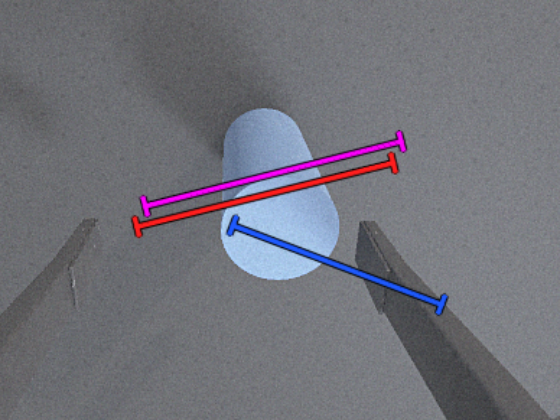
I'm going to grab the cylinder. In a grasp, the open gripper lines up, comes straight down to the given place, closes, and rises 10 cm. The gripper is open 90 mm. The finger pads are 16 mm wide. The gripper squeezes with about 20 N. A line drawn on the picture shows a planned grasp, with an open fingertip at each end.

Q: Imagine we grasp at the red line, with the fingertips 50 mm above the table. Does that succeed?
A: Yes.
